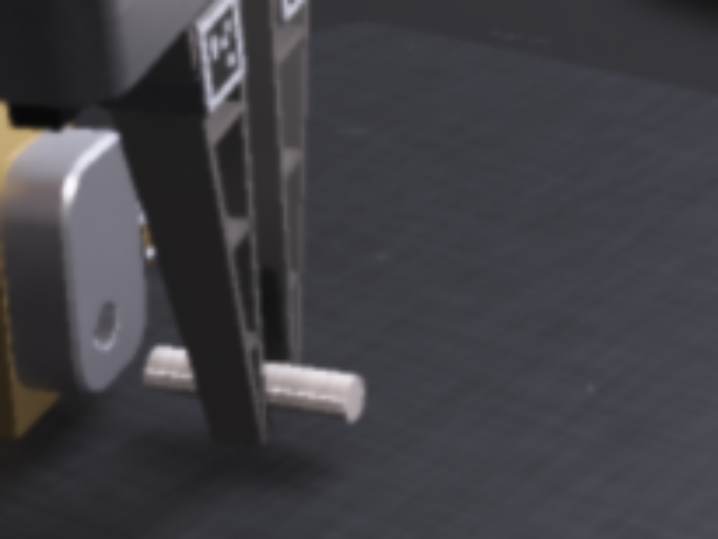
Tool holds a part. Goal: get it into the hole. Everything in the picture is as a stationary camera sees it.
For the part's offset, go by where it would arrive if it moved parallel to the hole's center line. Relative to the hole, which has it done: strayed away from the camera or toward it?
away
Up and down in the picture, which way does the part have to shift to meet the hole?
Up
